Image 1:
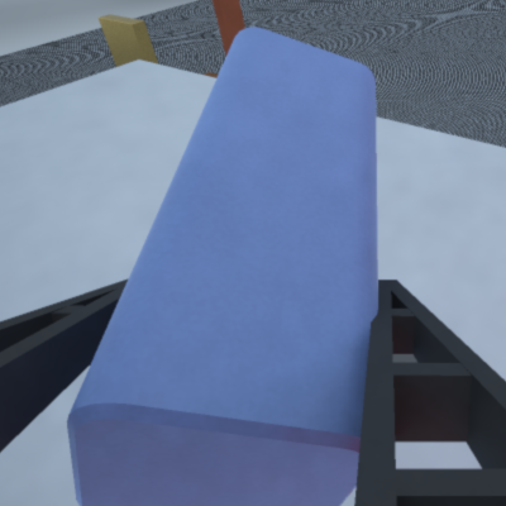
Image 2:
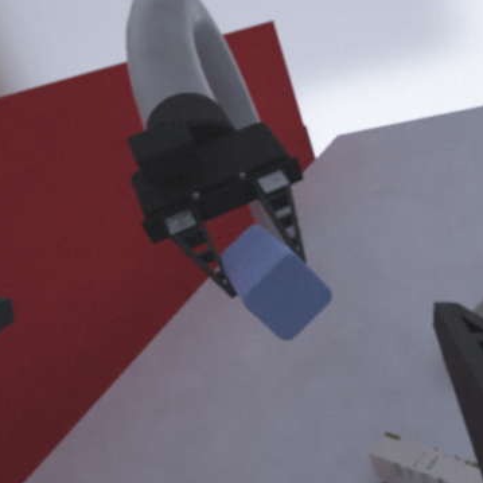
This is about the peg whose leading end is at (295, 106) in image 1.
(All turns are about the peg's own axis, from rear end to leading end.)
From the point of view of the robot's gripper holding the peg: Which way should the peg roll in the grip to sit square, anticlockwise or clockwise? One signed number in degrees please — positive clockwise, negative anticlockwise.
-20
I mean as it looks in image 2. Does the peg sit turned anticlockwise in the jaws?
yes
